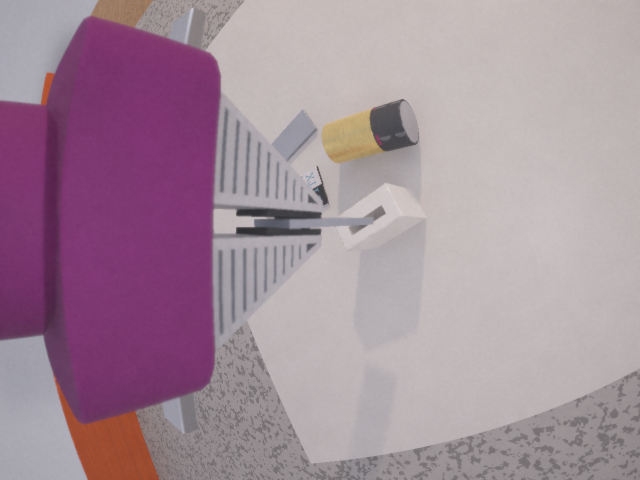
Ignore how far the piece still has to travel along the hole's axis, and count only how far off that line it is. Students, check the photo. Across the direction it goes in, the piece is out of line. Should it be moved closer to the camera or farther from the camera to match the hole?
Farther
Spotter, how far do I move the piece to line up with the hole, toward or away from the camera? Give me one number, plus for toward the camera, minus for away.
-0.9 mm
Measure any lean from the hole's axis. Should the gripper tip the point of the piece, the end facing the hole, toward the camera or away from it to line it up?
Away from it
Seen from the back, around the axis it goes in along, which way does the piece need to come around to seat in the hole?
Counterclockwise
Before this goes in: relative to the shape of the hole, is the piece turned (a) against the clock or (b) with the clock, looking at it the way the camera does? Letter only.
b
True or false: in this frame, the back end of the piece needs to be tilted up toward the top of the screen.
True
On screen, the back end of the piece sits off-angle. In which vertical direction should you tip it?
Up
